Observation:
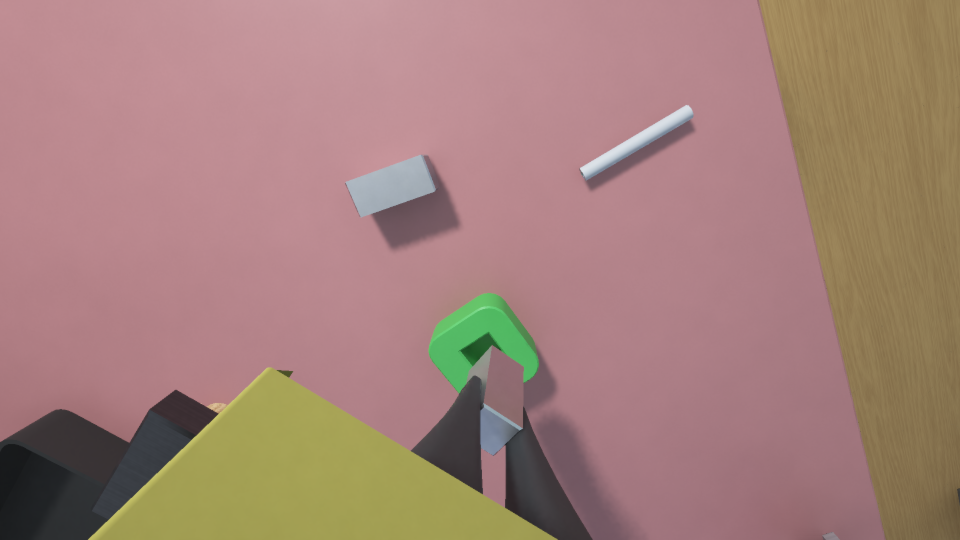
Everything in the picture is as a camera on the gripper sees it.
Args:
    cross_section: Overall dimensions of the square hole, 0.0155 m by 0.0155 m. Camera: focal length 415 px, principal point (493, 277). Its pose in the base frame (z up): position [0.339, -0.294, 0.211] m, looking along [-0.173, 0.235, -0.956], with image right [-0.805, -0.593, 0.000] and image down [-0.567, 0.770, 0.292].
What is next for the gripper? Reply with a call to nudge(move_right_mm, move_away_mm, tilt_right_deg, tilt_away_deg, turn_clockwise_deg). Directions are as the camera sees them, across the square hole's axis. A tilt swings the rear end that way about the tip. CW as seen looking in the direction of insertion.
nudge(-5.1, 7.9, 4, -6, 18)

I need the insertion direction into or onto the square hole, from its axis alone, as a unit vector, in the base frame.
[0.00, 0.00, -1.00]

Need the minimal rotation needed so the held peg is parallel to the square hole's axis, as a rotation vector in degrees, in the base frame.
[7, 0, 0]

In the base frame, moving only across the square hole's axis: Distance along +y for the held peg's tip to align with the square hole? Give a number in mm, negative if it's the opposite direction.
+9.4

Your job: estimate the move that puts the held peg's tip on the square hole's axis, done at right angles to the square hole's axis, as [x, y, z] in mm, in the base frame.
[-0.4, 9.4, 0.0]

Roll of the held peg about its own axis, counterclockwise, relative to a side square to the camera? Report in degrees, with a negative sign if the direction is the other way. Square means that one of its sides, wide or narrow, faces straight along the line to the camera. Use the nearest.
-31

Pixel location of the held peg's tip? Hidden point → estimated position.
(496, 367)

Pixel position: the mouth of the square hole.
(484, 355)

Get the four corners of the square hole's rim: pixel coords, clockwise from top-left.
(460, 351), (488, 333), (508, 359), (480, 376)

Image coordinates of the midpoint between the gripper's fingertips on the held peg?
(493, 398)

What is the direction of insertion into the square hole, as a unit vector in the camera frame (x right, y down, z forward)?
[0.00, -0.29, 0.96]

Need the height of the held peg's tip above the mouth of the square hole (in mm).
24.9

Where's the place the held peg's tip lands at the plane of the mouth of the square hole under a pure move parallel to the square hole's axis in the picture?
(495, 339)

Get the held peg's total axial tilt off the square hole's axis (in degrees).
7

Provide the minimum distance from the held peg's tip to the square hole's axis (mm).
9.4
